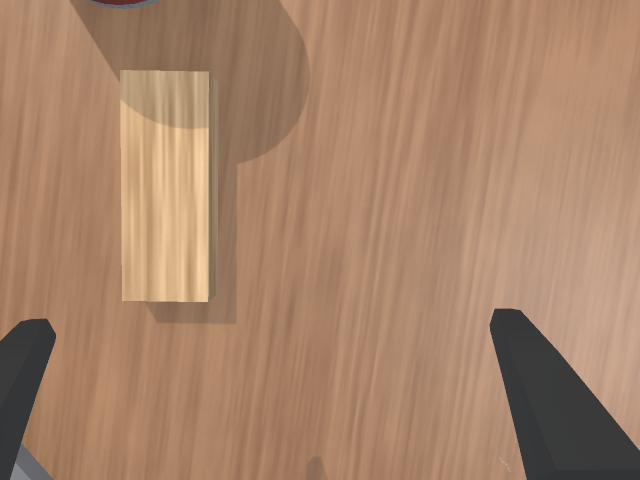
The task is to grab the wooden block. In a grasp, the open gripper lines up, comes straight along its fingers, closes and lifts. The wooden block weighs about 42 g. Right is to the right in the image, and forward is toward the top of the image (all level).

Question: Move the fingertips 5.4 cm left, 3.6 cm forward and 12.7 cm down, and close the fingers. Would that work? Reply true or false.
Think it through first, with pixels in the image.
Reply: Open fingertips: (65, 175) and (275, 170)
Their height above the table: 0.9 cm
Way in: clear.
The fingers overlap it by 1.9 cm from their tips.
Width at the pads: 3.5 cm
Once gripped, the pads press on it head-on.
Weight: about 42 g
Center of mass: (171, 188)
The pads can hold that.
Answer: true
